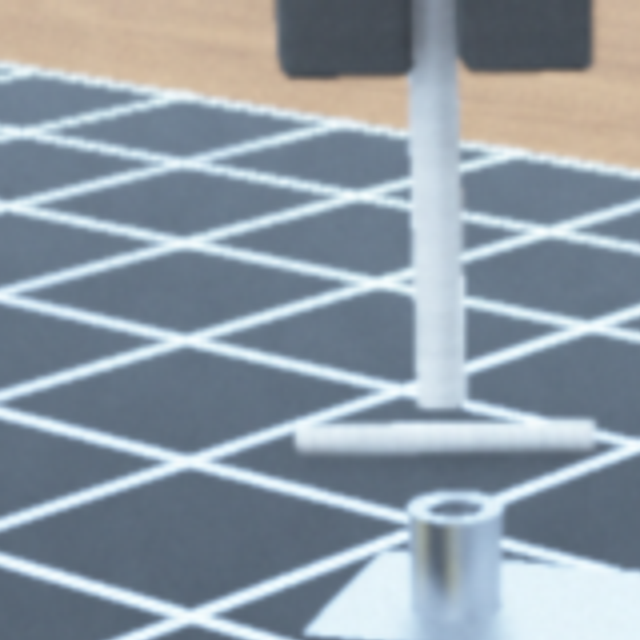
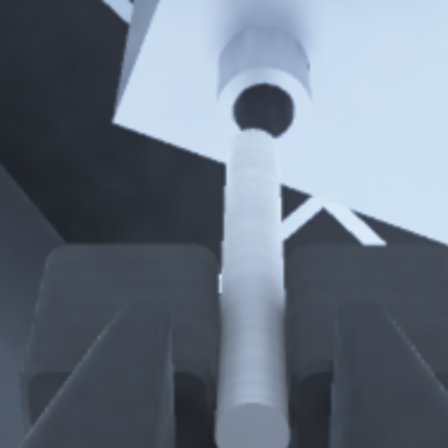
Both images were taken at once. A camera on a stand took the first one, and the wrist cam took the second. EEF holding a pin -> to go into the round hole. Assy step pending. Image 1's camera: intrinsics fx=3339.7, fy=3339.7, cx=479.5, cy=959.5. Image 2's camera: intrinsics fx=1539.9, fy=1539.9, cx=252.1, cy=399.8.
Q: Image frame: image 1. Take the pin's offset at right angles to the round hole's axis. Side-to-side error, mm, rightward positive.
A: -1.0 mm
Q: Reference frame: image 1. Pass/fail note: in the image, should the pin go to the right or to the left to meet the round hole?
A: To the right
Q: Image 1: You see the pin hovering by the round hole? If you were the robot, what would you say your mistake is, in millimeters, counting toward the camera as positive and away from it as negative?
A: -0.6 mm
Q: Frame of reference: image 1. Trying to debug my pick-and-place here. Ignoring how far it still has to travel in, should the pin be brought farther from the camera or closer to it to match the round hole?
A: Closer
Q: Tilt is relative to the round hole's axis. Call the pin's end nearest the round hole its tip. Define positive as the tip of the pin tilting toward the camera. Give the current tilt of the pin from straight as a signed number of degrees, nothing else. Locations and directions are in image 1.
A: 6
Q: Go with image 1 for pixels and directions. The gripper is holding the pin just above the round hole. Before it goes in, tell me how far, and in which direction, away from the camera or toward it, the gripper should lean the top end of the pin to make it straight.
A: 6 degrees, toward the camera
